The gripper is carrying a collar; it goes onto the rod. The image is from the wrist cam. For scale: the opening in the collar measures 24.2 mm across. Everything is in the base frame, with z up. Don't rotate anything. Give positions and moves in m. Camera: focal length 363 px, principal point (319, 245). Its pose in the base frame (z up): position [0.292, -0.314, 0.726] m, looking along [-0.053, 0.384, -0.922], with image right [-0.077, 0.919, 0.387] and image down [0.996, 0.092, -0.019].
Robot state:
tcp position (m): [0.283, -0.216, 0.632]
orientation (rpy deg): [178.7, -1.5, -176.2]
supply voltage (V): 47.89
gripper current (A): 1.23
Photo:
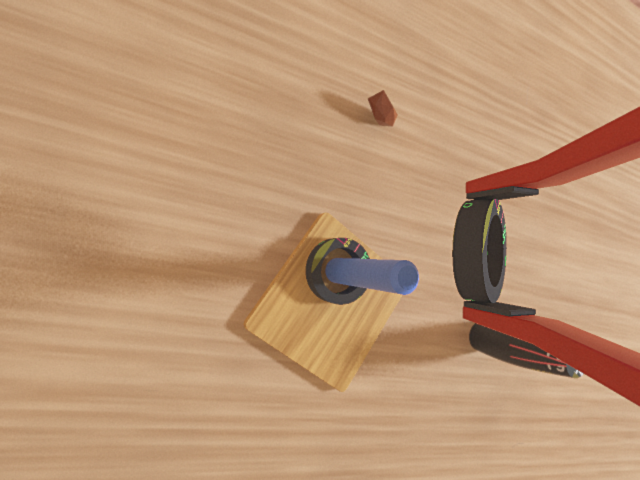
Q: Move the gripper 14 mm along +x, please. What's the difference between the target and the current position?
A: [0.014, 0.000, 0.000]
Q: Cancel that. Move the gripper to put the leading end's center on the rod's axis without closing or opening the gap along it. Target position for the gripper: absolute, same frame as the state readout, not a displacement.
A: [0.294, -0.228, 0.632]
